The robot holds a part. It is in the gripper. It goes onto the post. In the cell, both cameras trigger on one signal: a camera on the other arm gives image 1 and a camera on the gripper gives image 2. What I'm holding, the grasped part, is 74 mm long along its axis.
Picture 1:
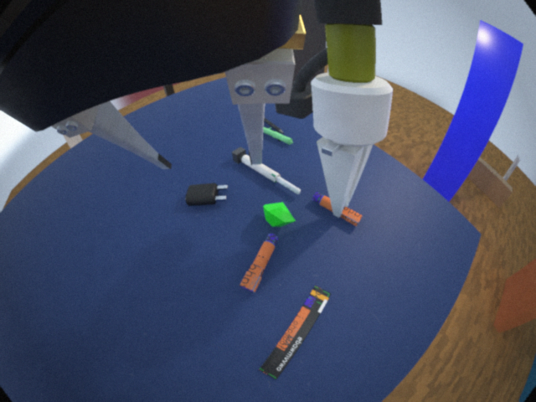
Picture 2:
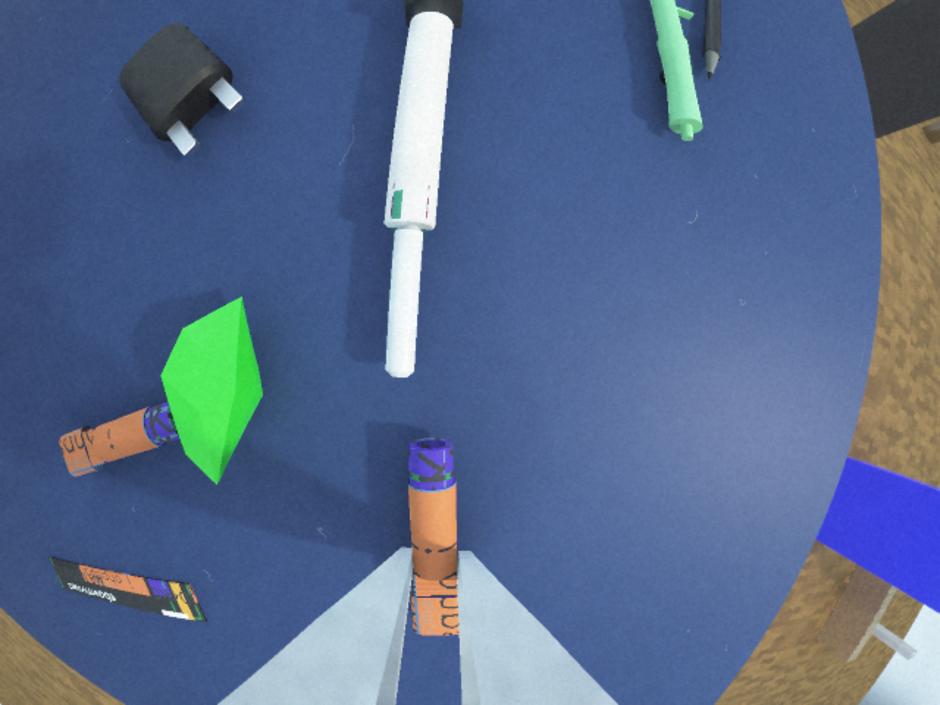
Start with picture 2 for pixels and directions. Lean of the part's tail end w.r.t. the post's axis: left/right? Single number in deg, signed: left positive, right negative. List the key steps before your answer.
Leading end at (430, 443)
50 mm back along its center line: (435, 579)
If it were straight, that would be at (424, 579)
The difference has a component of 11.6 px right
At about 2.92 px/mm, that's 11.6 / 2.92 = 4.0 mm
Its tail end leans asin(4.0 / 50) = 5° that way, so its leading end points left
So: -5
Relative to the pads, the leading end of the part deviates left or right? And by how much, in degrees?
4 degrees left
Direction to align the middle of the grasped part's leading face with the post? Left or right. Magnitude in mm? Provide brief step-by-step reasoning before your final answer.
Leading end at (430, 443), post at (399, 376)
Gap along the axis ≈ 20.3 mm
Pushed straight on, it lands at (434, 377)
Its miss has a component of 34.6 px right
Scale that way ≈ 3.41 px/mm
Offset = 34.6 / 3.41 = 10.1 mm
So: 10.1 mm left
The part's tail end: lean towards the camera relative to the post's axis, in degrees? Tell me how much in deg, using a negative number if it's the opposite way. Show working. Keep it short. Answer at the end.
Leading end at (430, 443)
50 mm back along its center line: (435, 579)
If it were straight, that would be at (424, 579)
The difference has a component of 0.3 px farther from the camera
At about 1.63 px/mm, that's 0.3 / 1.63 = 0.2 mm
Its tail end leans asin(0.2 / 50) = 0° that way
So: 0
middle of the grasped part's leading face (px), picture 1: (314, 196)
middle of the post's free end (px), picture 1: (299, 192)
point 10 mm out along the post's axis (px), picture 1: (305, 195)
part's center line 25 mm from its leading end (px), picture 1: (329, 204)
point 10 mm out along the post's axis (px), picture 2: (398, 409)
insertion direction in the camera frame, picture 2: [0.06, -1.00, -0.07]
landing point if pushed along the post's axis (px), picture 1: (303, 189)
